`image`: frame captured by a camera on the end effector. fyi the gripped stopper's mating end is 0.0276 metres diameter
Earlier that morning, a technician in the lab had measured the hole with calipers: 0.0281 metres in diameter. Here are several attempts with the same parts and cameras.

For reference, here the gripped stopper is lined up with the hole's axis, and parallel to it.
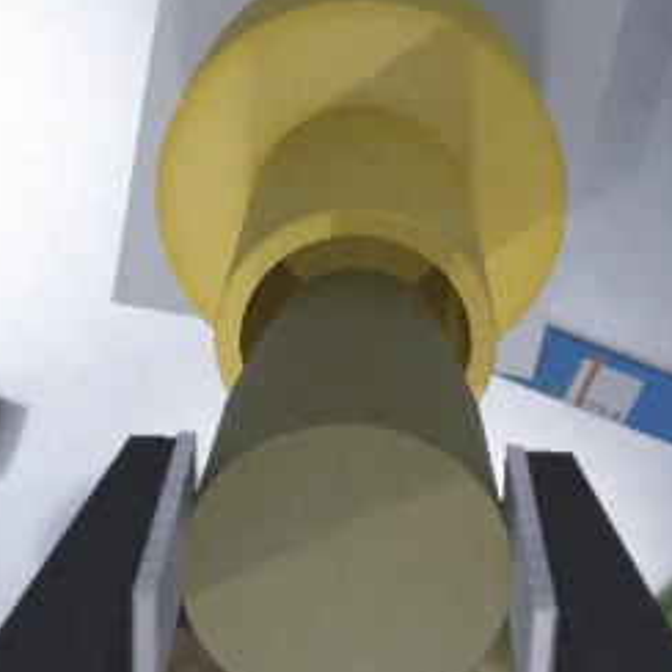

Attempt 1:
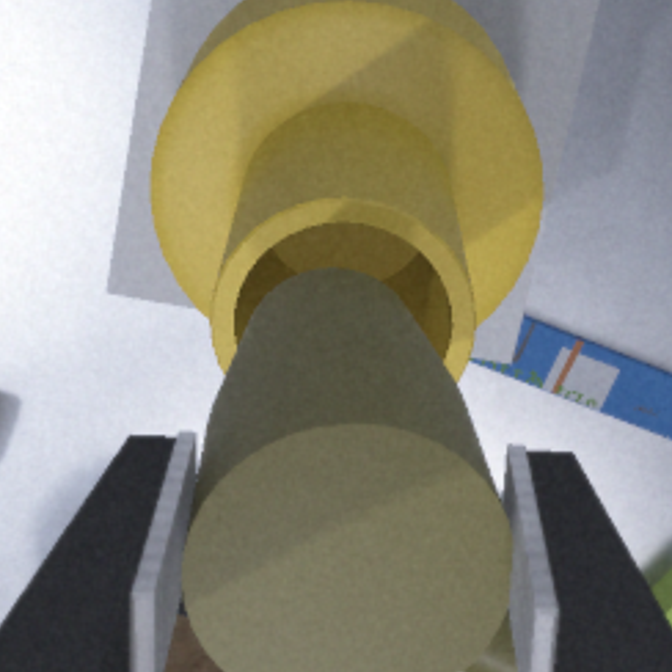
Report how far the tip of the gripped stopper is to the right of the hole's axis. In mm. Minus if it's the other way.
-1
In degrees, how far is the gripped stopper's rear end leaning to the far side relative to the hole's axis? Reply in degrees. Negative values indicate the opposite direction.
0
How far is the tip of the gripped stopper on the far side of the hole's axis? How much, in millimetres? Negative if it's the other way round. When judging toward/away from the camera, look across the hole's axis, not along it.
-2

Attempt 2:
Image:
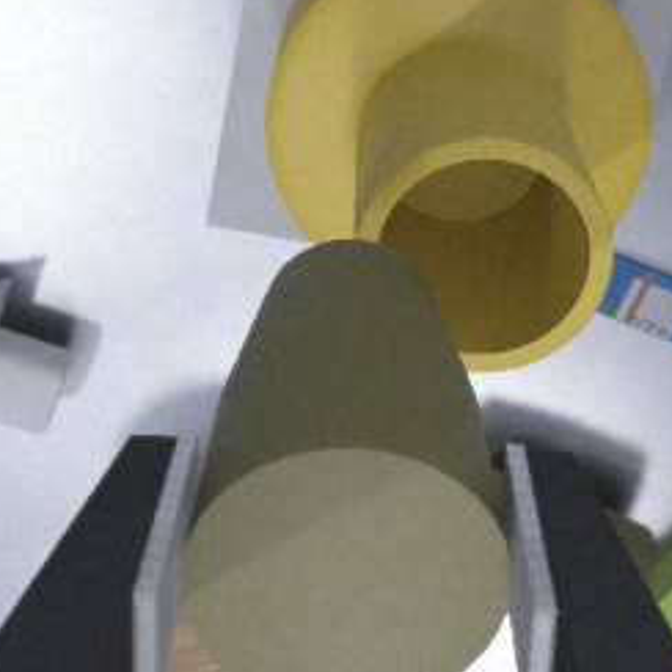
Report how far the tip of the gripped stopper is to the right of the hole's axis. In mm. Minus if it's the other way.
-17
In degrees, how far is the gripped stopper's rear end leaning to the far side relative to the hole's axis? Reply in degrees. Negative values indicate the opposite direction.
4
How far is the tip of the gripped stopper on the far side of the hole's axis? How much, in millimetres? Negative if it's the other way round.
-2

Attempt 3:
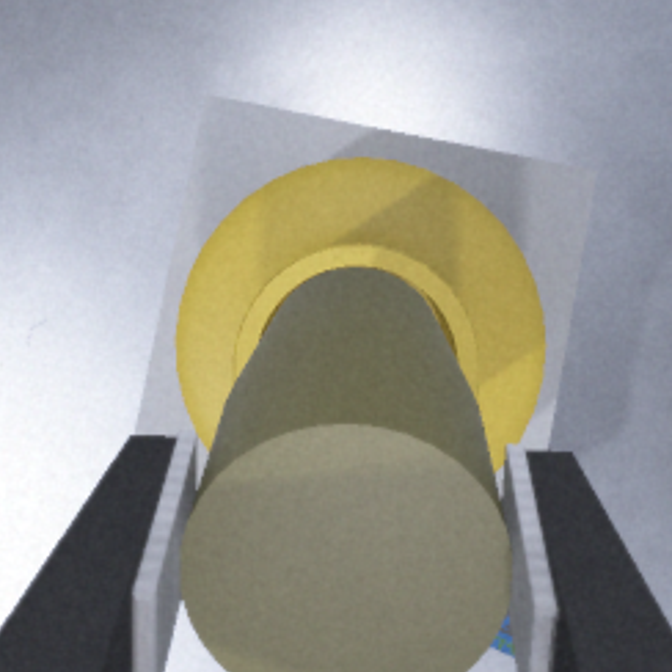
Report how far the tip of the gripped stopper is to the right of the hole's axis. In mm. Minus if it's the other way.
0
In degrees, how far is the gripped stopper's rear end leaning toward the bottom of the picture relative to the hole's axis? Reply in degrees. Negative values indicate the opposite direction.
21
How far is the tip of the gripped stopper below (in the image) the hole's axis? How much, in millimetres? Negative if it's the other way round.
-5

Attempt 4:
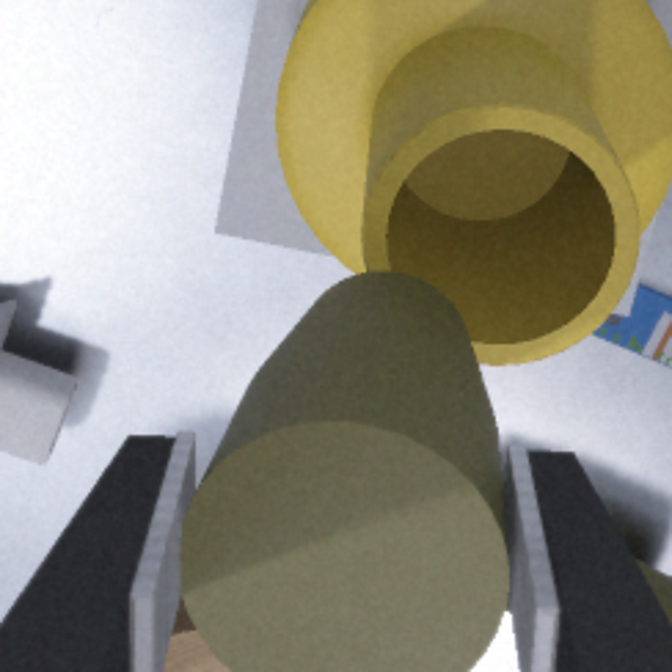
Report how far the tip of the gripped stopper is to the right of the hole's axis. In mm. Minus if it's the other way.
-15
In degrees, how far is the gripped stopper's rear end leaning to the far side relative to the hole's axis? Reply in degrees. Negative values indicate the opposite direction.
-1
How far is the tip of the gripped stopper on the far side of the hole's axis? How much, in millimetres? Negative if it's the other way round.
11

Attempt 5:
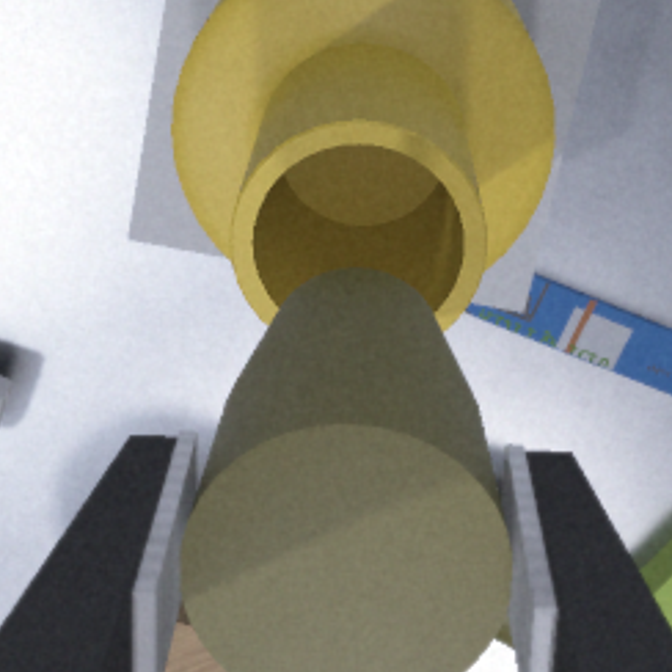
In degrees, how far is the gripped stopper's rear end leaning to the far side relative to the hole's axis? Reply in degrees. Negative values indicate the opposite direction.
0
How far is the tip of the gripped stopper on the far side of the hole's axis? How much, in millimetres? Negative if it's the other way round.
6

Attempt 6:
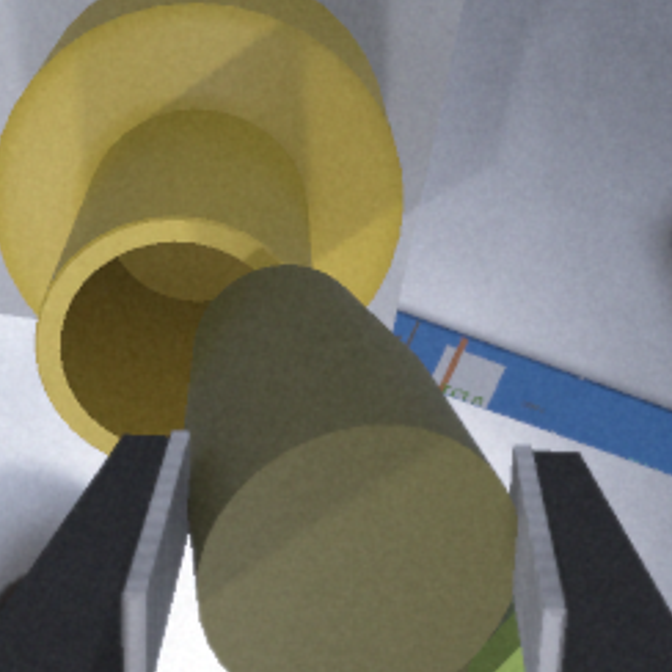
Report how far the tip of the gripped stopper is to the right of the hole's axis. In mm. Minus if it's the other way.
12
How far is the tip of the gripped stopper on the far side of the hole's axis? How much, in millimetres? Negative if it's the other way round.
-3

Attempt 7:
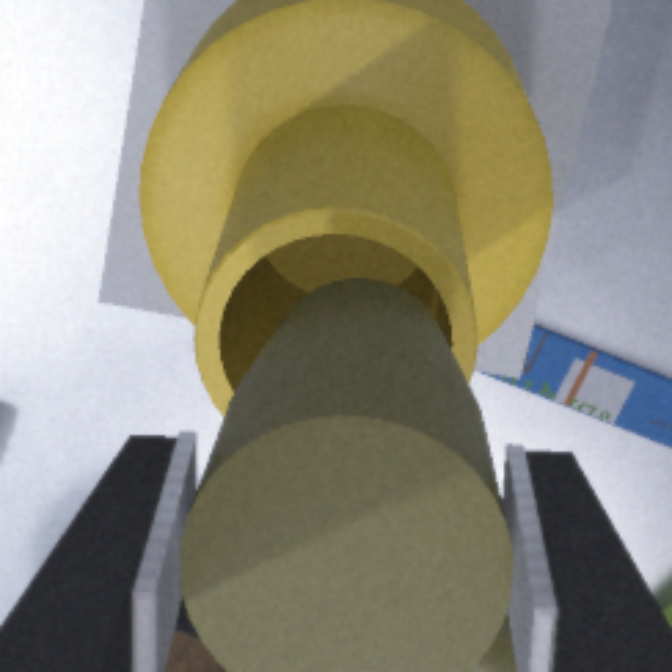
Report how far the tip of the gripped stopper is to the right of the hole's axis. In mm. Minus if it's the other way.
3
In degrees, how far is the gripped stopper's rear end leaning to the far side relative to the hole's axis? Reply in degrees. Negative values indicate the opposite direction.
-2
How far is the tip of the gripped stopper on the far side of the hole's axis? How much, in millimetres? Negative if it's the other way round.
2
